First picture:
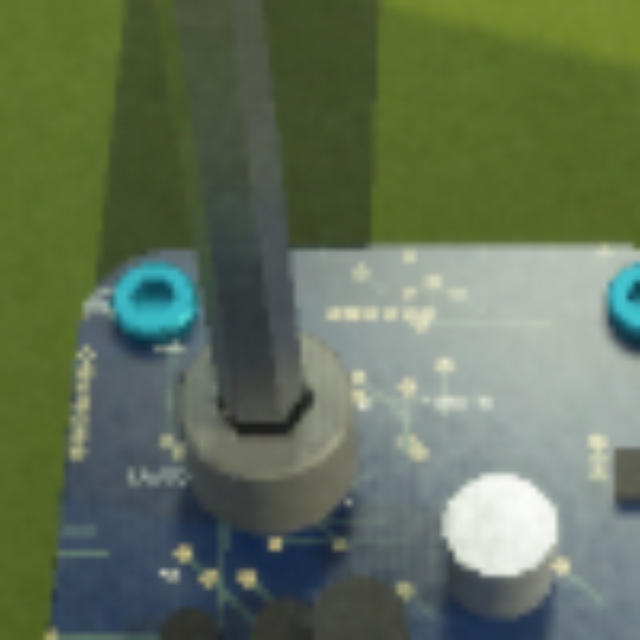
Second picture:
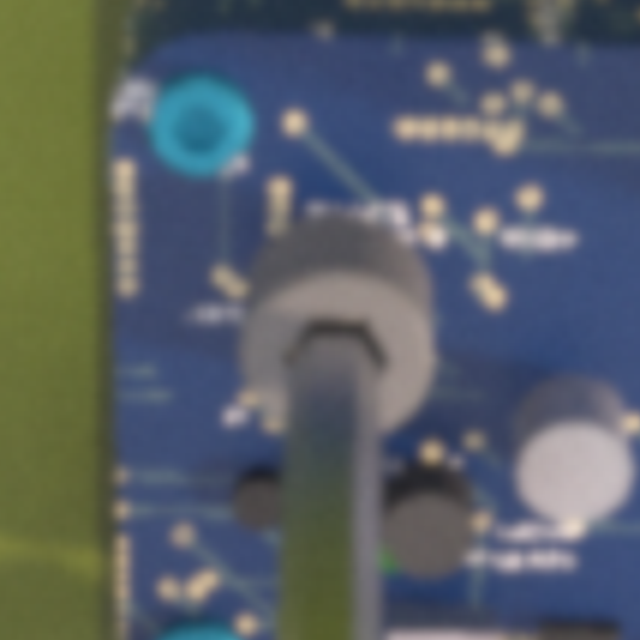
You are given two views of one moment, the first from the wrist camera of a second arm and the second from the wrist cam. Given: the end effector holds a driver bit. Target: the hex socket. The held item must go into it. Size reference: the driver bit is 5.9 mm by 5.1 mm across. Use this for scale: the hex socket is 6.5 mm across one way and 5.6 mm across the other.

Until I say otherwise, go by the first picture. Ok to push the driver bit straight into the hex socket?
Yes. It's lined up and straight, so push it straight in.
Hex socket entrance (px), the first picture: (264, 398)
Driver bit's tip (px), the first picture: (261, 392)
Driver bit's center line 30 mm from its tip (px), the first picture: (224, 123)
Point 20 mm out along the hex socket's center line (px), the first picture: (241, 228)
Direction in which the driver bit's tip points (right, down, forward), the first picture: [0.04, 0.57, 0.82]
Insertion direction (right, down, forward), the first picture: [0.04, 0.57, 0.82]
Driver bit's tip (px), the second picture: (334, 372)
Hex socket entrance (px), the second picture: (336, 360)
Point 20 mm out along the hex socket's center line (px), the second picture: (332, 534)
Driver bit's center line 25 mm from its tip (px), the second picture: (328, 595)
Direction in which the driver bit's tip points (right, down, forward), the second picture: [-0.01, -0.65, 0.76]
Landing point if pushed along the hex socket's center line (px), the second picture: (334, 363)
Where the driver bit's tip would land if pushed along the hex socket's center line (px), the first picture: (262, 401)
